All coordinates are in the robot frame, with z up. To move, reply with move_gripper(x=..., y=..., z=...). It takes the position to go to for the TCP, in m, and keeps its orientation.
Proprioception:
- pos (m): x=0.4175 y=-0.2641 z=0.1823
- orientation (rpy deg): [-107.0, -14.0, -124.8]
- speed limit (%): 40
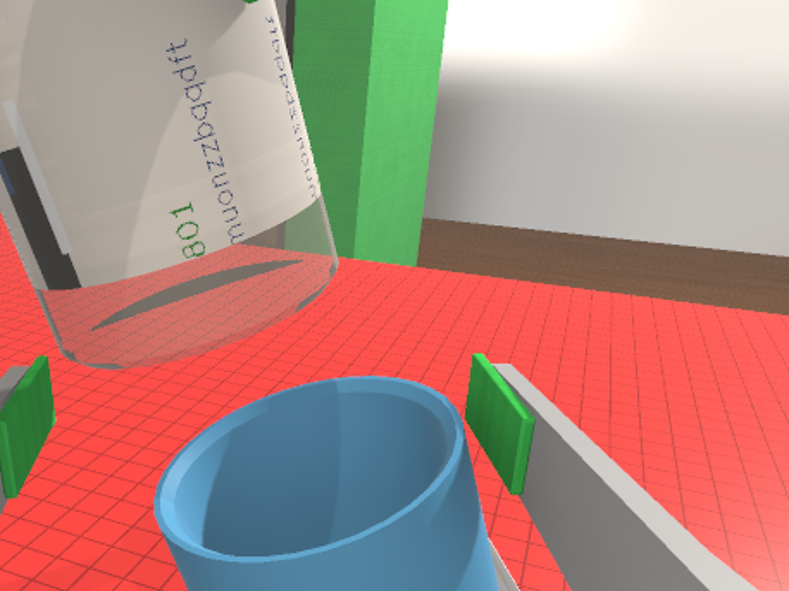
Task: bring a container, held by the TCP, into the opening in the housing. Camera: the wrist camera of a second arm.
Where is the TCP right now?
x=0.4175 y=-0.2641 z=0.1823
